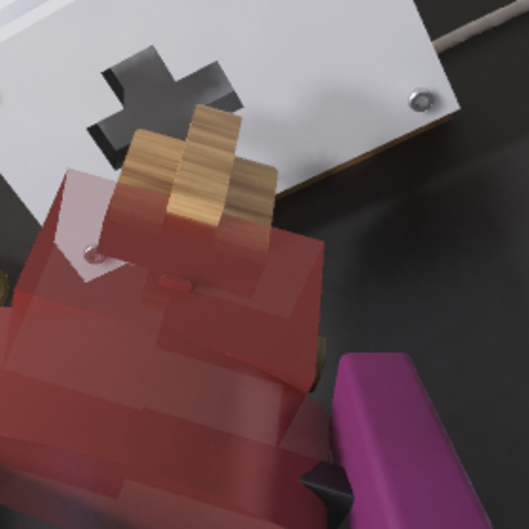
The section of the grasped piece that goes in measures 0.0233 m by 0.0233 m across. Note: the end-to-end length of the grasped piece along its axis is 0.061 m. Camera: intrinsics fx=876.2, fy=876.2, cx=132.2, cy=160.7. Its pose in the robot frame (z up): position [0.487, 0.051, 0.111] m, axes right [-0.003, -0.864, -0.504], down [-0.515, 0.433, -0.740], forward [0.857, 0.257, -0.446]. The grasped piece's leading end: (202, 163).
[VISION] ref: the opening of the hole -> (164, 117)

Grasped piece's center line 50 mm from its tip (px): (137, 423)
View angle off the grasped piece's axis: 39°
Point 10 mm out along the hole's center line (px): (166, 146)
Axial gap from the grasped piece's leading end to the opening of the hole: 17.0 mm
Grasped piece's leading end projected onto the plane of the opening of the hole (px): (196, 114)

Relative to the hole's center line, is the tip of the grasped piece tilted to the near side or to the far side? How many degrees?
Near side, 6°

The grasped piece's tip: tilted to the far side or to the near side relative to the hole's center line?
Near side

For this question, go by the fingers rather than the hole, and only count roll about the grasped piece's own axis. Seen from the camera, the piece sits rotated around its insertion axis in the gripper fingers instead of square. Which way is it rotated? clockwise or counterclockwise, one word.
clockwise

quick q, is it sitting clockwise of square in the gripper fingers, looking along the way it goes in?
yes

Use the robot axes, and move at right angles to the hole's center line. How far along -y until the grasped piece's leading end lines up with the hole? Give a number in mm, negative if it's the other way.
-5.2

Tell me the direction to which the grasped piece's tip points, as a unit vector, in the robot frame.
[0.97, -0.25, 0.00]

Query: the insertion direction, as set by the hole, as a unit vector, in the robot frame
[1.00, 0.00, 0.00]
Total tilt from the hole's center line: 14°
